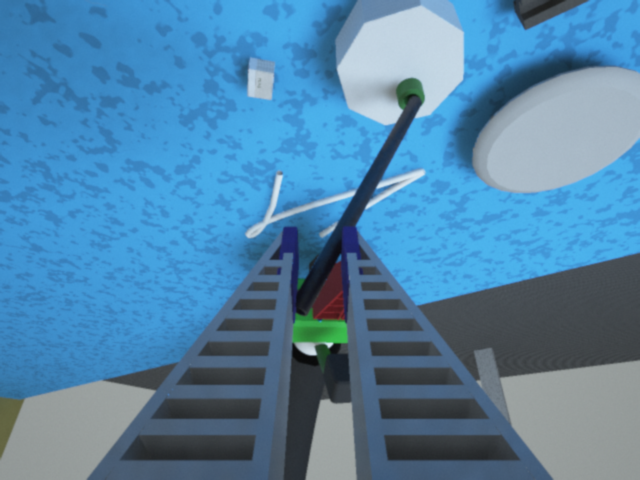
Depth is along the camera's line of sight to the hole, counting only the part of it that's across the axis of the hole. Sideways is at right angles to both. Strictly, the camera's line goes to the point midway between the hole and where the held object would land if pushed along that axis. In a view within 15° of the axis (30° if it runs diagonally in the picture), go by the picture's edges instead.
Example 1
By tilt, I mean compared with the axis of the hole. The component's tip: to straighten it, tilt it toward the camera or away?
Toward, by 11°.
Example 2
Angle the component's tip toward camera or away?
toward
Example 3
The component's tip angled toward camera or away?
away
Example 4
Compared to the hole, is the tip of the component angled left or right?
Right.
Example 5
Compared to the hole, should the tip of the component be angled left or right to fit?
Left.
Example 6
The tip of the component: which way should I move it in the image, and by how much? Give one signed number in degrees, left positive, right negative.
24°
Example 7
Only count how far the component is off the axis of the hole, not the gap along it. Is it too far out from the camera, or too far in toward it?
Too far in toward the camera, 3.3 mm.
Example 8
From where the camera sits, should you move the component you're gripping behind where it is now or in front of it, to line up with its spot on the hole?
Behind
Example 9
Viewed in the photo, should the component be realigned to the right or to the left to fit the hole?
Left
